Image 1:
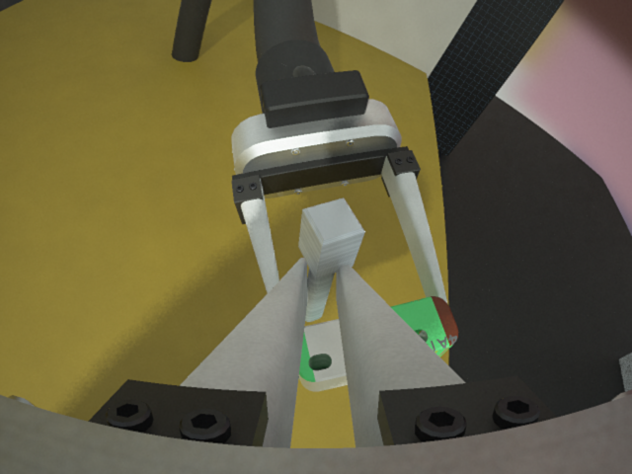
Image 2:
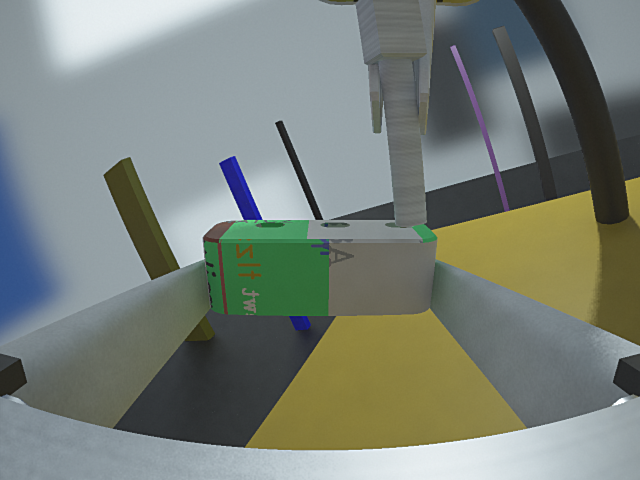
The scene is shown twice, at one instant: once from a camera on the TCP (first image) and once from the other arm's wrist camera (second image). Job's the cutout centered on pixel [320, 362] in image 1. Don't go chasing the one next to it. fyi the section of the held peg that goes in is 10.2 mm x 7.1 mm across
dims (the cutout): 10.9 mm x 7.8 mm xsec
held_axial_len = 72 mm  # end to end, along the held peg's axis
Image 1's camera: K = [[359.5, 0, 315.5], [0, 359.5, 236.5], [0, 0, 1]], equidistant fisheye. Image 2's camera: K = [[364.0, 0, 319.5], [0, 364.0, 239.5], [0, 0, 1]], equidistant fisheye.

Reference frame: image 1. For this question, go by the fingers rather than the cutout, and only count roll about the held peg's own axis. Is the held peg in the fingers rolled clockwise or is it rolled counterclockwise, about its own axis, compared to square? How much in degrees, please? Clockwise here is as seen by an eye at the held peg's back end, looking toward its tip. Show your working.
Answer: Across its tip, its midline runs from (302, 317) to (321, 310)
Square in the fingers, that would run from (301, 313) to (322, 314)
So it's rolled about 24° counterclockwise
Answer: counterclockwise, 24 degrees
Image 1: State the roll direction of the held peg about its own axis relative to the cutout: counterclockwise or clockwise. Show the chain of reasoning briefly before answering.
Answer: Across its tip, its midline runs from (302, 317) to (321, 310)
Matched to the cutout, that would run from (301, 315) to (322, 312)
So it's rolled about 12° counterclockwise
Answer: counterclockwise
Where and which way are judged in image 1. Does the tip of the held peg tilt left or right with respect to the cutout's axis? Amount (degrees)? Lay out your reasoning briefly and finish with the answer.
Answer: Tip at (312, 313)
50 mm back along its center line: (325, 257)
If it were straight, that would be at (307, 259)
The difference has a component of 17.9 px right
At about 2.87 px/mm, that's 17.9 / 2.87 = 6.2 mm
Its back end leans asin(6.2 / 50) = 7° that way, so its tip points left
Answer: left, 7 degrees
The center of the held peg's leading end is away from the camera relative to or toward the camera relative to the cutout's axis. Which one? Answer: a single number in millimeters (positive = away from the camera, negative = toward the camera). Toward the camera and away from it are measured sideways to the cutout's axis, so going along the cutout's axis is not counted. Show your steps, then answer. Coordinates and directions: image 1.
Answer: Image 1: tip at (312, 313), cutout at (320, 362)
Image 2: tip at (411, 223), cutout at (399, 225)
Let g be the gap along the axis, d the offset away from image 1's camera, and s the offset to the right in image 1
s ≈ -2.1 mm
In image 1 it looks 22.9 mm out along the axis: 0.25 g + 0.97 d + 0.02 s = 22.9
In image 2 it looks 0.9 mm out along the axis: 0.97 g - 0.24 d - 0.02 s = 0.9
Solving: g = 6.3 mm, d = 22.0 mm
Answer: 22.0
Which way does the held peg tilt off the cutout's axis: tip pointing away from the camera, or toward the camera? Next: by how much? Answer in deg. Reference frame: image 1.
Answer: toward, 1 degree
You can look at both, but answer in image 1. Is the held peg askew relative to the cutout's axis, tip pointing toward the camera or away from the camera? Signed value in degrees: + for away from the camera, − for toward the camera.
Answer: -1
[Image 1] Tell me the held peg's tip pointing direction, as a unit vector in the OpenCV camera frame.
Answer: [-0.10, 0.58, 0.81]
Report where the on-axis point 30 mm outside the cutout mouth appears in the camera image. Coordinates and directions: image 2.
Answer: (402, 144)
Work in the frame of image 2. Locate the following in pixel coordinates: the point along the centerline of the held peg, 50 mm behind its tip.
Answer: (394, 60)
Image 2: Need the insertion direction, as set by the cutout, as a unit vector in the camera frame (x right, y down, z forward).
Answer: [0.00, 0.96, 0.28]
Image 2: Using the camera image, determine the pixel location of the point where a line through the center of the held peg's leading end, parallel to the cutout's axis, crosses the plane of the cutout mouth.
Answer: (409, 242)
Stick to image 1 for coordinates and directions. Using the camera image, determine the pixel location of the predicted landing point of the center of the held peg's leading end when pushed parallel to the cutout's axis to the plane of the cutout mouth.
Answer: (312, 318)
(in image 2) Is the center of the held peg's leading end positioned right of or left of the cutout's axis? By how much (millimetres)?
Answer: right, 4.0 mm
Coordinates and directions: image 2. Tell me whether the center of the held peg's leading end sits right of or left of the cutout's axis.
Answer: right
